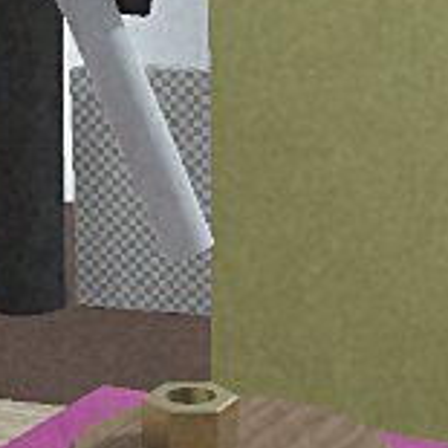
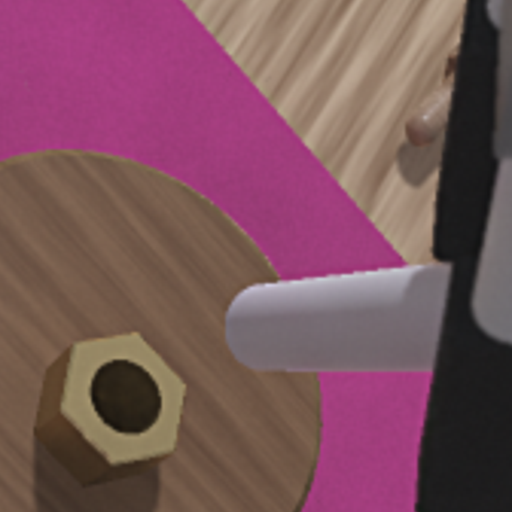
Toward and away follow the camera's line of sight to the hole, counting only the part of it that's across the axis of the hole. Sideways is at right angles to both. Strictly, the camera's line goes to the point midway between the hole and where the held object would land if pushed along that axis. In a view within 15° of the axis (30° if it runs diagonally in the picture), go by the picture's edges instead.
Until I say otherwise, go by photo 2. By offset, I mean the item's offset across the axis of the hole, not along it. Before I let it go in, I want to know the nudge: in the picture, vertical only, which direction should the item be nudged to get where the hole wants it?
Up

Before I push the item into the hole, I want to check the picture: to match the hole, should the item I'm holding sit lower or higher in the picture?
higher

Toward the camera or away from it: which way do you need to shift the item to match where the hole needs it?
Toward

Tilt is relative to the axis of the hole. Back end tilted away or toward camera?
toward

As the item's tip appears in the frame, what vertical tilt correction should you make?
Tip tilted down
